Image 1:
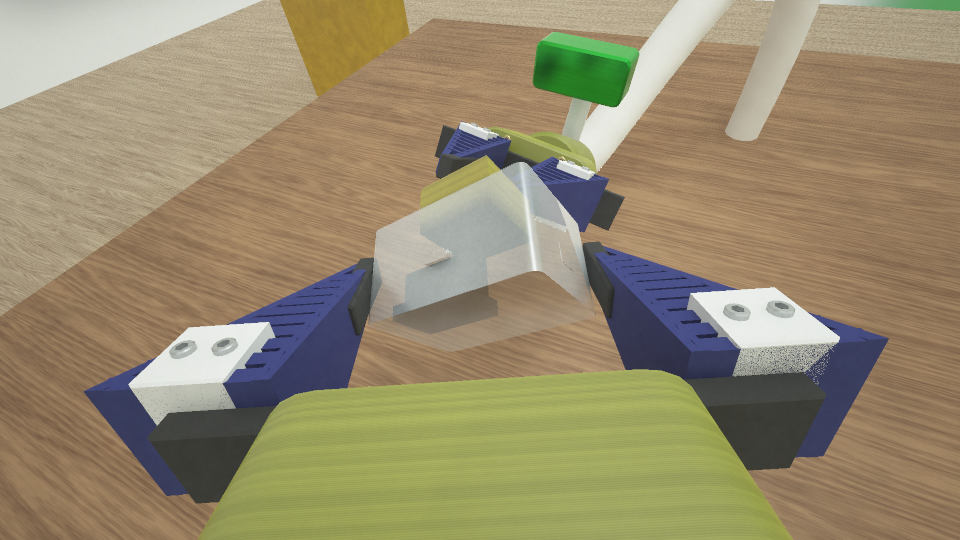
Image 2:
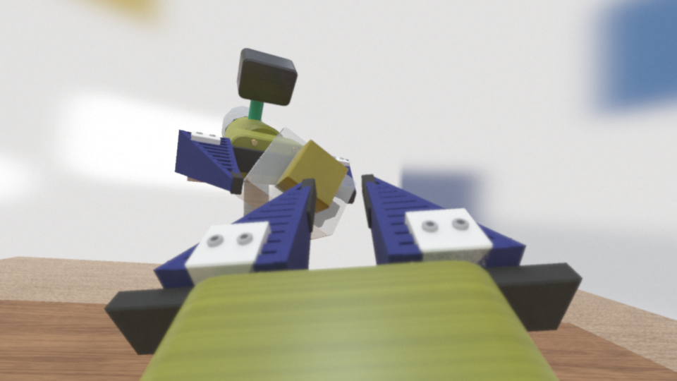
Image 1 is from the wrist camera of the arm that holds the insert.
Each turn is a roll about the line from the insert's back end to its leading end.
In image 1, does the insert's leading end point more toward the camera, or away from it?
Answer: away
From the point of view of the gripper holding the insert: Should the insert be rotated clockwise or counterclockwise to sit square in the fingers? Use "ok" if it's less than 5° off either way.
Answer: clockwise
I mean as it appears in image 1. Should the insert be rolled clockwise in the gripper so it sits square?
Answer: yes
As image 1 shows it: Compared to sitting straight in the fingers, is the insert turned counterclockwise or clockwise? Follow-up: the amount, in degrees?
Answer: 31° counterclockwise
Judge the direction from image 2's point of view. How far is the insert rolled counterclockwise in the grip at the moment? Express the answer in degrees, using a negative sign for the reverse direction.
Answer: -31
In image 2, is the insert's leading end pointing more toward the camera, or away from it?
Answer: toward
